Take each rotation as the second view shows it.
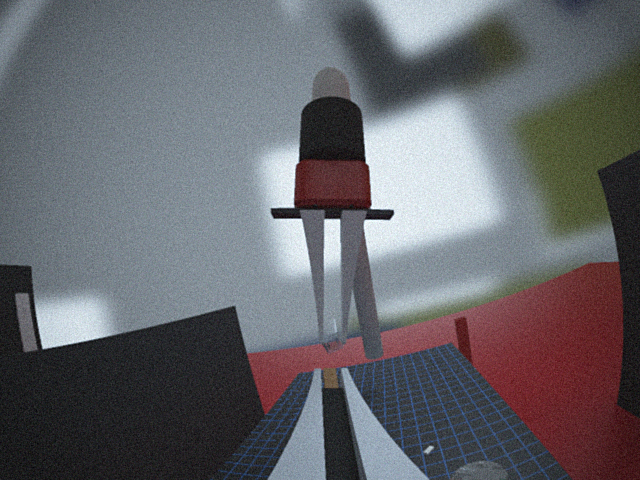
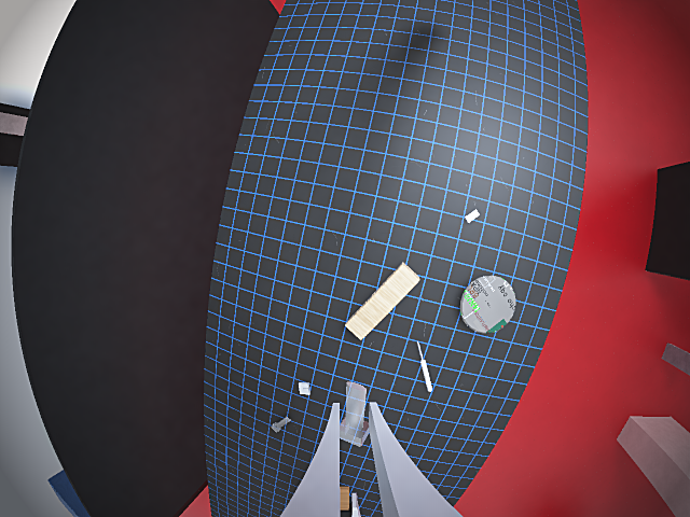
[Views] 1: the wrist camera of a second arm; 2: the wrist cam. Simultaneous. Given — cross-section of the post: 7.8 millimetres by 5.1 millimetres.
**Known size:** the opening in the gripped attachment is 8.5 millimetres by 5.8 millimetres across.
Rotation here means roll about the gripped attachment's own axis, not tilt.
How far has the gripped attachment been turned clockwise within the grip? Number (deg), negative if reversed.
28
